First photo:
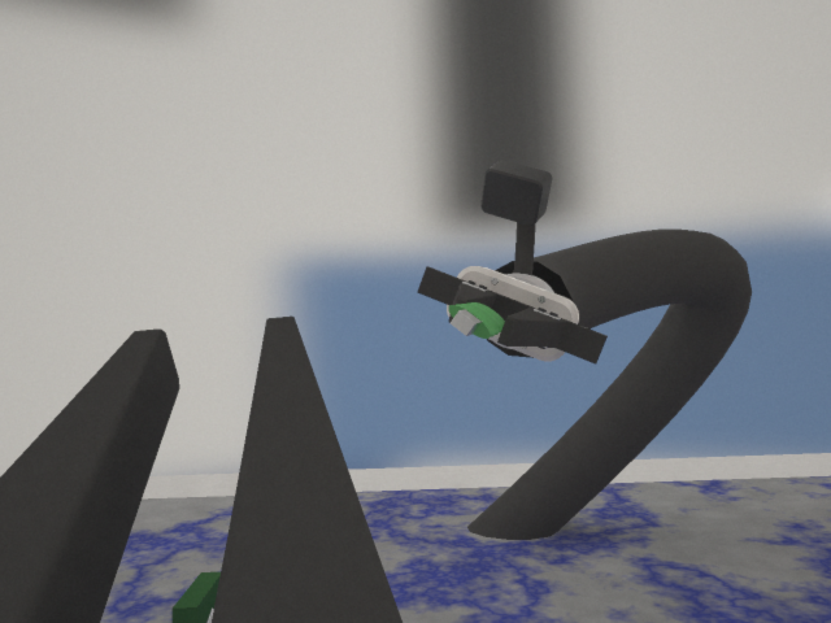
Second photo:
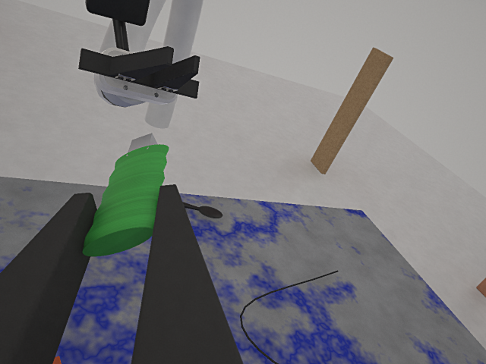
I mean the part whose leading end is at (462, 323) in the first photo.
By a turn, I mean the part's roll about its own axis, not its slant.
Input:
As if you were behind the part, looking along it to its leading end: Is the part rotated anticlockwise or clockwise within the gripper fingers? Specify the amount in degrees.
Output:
15° anticlockwise
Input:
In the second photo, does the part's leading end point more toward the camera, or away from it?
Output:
Away
